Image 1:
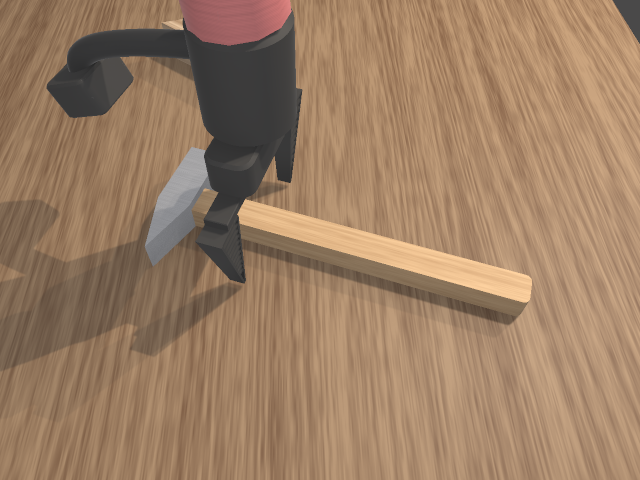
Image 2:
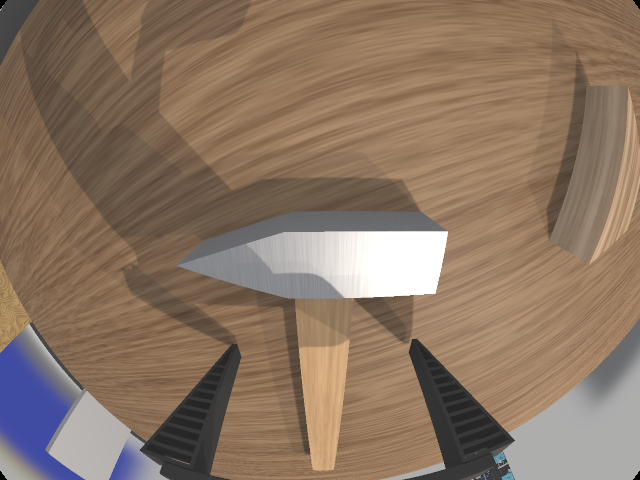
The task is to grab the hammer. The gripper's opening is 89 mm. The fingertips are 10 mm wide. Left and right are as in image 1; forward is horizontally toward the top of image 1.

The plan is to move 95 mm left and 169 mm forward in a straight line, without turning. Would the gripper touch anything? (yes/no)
yes
